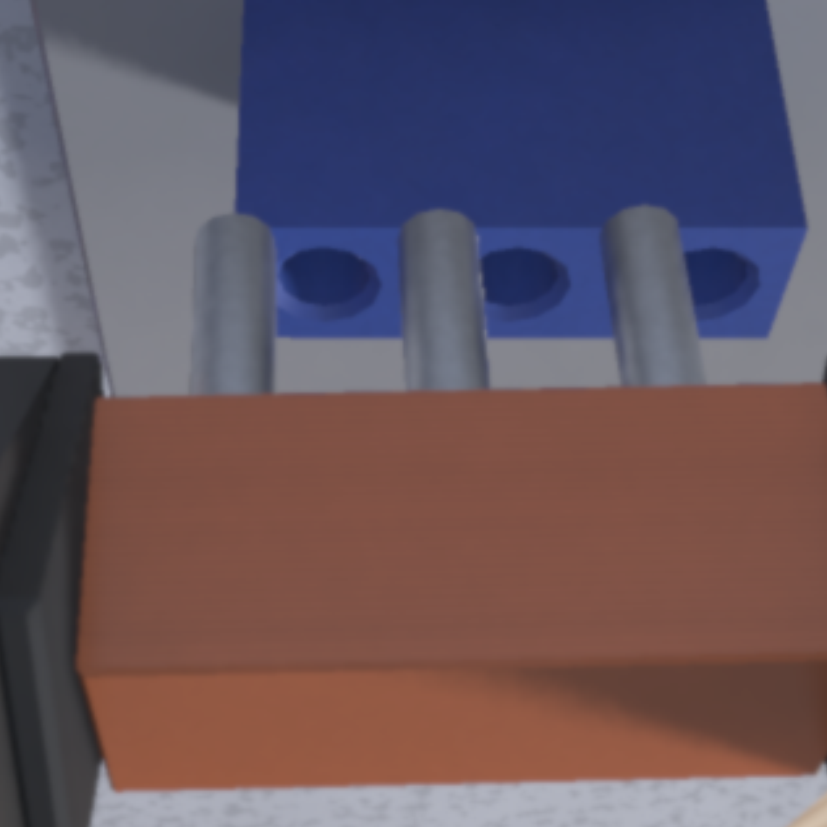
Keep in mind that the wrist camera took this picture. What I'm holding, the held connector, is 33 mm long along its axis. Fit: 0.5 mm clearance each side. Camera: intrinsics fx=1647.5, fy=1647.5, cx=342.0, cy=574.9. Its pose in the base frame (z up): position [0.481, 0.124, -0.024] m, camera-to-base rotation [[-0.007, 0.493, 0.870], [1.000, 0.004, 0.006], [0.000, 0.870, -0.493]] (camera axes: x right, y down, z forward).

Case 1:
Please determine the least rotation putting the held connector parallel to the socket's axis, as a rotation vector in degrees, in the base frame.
[1, 3, 0]
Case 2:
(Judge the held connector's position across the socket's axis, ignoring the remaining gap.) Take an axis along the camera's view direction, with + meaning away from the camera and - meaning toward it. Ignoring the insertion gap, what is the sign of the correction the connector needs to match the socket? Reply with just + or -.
+
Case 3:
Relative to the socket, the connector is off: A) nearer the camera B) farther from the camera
A
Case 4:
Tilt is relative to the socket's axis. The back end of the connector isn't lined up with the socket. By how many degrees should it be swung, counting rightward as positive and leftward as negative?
-1.7°
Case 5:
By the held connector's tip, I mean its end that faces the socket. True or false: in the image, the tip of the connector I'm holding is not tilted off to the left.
False
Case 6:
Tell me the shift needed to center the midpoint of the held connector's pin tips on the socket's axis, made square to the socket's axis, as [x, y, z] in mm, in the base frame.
[6.7, 5.2, 0.0]
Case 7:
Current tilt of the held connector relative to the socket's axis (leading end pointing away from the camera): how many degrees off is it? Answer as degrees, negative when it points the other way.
2.5
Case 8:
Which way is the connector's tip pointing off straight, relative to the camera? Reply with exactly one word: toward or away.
away
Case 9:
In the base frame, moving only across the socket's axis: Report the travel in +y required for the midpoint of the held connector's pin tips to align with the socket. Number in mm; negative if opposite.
5.2
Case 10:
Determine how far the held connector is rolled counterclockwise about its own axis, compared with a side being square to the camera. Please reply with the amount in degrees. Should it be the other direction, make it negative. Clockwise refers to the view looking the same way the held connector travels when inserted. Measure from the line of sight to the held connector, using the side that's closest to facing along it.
-5.8
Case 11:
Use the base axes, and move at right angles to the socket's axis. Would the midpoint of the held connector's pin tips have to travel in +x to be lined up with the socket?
yes
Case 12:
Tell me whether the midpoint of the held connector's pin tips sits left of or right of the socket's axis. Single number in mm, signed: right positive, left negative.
-4.5
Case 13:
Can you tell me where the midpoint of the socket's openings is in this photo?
[512, 285]
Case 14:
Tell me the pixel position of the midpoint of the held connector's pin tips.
[437, 238]
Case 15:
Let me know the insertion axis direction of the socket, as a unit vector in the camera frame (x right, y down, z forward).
[0.00, -0.87, 0.49]
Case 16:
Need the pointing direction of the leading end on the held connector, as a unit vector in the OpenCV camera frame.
[-0.02, -0.85, 0.53]
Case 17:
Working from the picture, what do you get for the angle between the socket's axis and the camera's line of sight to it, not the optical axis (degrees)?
50.7
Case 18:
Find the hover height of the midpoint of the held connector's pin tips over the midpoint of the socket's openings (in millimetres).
1.9
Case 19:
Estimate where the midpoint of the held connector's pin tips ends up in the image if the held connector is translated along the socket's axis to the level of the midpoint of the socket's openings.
[436, 213]
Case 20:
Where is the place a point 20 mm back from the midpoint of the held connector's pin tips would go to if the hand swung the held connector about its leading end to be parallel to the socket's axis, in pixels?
[447, 526]
